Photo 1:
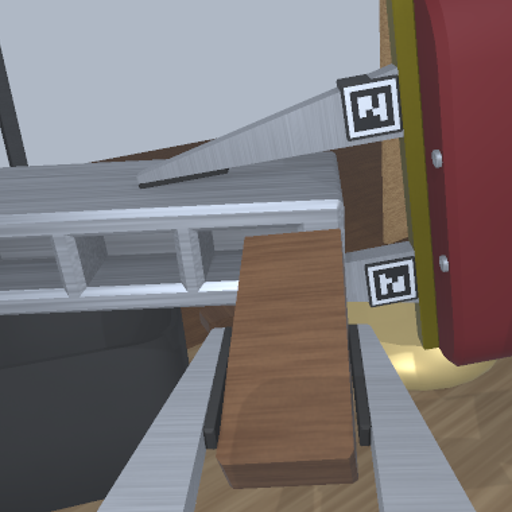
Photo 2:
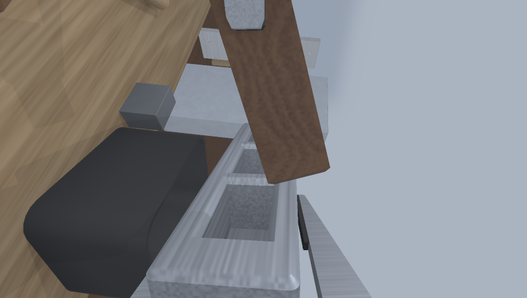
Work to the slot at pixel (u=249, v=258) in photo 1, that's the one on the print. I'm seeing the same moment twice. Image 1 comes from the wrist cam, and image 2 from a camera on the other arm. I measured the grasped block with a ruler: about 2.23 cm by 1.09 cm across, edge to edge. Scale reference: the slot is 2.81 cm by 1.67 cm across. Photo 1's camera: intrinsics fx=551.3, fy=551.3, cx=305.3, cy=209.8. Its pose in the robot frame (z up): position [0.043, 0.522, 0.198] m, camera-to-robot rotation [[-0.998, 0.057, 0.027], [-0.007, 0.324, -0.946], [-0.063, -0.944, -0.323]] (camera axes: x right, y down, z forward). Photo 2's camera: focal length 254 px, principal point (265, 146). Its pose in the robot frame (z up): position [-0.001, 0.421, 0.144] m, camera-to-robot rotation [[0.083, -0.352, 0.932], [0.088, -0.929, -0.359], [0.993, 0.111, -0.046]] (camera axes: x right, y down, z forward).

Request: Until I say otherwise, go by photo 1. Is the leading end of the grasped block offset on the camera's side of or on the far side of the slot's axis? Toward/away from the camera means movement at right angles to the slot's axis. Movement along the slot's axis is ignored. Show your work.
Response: Photo 1: tip at (295, 246), slot at (249, 258)
Photo 2: tip at (294, 157), slot at (243, 202)
Let g be the gap along the axis, d the offset away from photo 1's camera, and s the offset to the right in photo 1
s ≈ 11.5 mm
In photo 1 it looks -4.7 mm out along the axis: 0.5 g + 0.86 d - 0.06 s = -4.7
In photo 2 it looks 8.6 mm out along the axis: 0.84 g + 0.2 d - 0.5 s = 8.6
Solving: g = 21.1 mm, d = -16.9 mm
Answer: Camera's side
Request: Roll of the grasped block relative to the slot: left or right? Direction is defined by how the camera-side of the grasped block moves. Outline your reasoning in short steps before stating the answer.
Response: Across its tip, its midline runs from (253, 250) to (338, 242)
Matched to the slot, that would run from (252, 248) to (338, 245)
So it's rolled about 4° left
Answer: Left
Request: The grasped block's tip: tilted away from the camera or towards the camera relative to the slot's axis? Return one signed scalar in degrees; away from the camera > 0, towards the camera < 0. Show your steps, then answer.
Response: If it were straight, the grasped block would be seen about 28° from end-on
It's seen about 44° from end-on
Its tail end leans 44 - 28 = 16° away from the camera, so its tip points towards the camera
Answer: -16
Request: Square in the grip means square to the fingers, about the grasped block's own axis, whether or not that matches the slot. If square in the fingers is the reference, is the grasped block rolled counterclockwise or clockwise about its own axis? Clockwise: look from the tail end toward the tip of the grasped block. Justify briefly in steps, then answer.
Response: Across its tip, its midline runs from (253, 250) to (338, 242)
Square in the fingers, that would run from (252, 247) to (338, 245)
So it's rolled about 5° counterclockwise
Answer: Counterclockwise
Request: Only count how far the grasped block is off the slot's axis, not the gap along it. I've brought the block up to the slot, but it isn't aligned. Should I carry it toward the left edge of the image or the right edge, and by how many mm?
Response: The left edge, 11.5 mm
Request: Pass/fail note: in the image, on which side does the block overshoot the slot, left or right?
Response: Right
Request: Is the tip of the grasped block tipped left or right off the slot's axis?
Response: Left
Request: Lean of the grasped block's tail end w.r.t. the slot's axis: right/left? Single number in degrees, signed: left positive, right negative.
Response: -2
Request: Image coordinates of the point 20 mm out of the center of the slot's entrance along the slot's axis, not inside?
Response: (241, 298)
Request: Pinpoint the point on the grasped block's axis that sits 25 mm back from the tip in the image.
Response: (292, 332)
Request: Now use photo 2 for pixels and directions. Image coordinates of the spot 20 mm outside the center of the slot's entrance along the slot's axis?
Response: (240, 139)
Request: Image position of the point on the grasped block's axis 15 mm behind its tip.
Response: (275, 88)
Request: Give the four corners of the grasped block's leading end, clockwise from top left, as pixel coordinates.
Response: (274, 147), (308, 138), (324, 171), (274, 184)
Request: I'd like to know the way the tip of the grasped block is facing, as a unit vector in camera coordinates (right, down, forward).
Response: [0.28, 0.91, 0.30]
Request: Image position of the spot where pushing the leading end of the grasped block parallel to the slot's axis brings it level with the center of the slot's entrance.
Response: (292, 238)
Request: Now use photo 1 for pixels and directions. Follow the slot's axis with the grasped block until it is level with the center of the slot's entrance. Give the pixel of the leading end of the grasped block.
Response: (296, 209)
